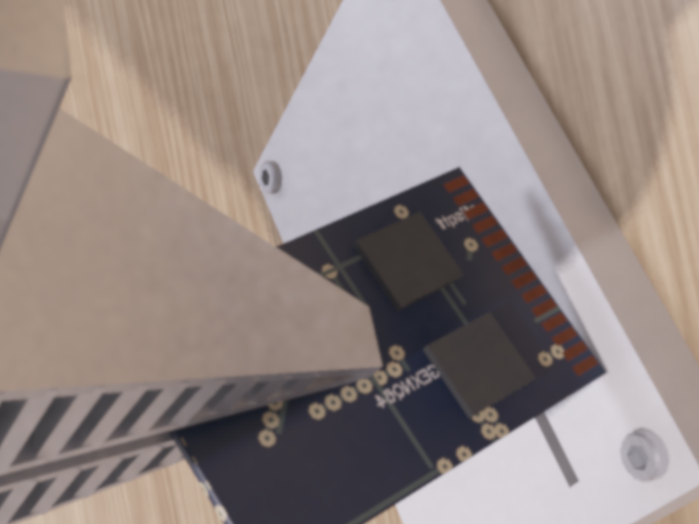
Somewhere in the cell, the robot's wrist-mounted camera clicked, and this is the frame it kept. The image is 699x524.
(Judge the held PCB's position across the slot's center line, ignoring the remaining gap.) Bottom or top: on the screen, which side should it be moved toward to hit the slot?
bottom
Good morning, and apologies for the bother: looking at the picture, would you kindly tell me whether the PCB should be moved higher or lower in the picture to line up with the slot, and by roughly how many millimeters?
Lower, by 13 mm
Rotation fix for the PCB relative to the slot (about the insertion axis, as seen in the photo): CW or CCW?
CCW
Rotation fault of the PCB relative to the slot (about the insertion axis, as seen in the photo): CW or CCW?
CW
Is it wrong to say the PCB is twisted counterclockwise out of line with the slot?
Yes
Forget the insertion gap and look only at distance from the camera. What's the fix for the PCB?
Move it away from the camera.
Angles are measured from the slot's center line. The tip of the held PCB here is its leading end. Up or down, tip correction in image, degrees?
Down 14°
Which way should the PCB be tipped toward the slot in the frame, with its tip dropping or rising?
dropping
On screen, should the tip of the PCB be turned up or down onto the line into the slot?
down
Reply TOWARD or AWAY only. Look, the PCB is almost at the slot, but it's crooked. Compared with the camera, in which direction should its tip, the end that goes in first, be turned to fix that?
TOWARD
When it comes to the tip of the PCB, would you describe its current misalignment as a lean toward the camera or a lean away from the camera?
Away
